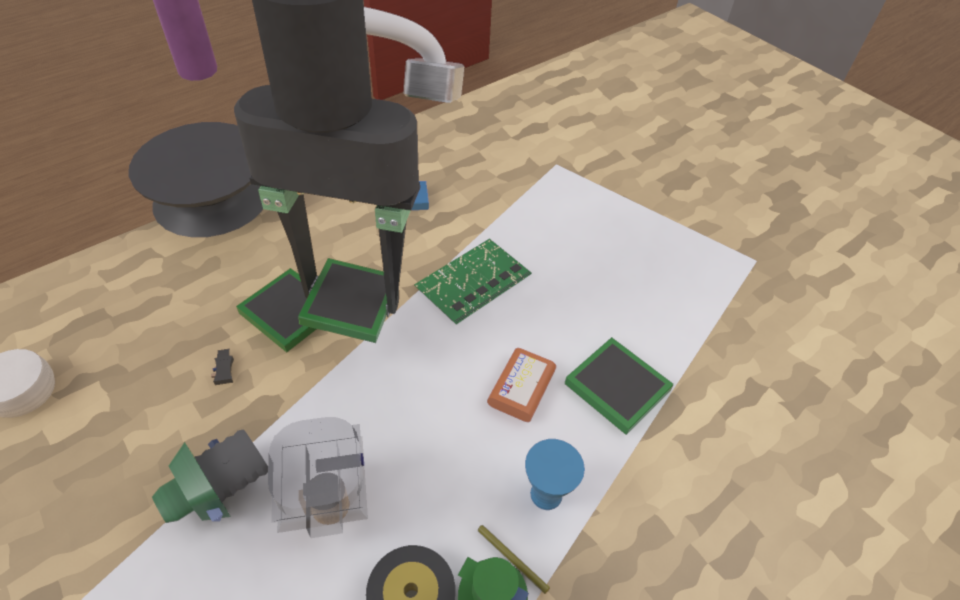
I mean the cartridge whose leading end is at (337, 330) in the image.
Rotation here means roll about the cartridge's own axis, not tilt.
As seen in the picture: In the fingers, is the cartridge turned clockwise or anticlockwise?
Clockwise
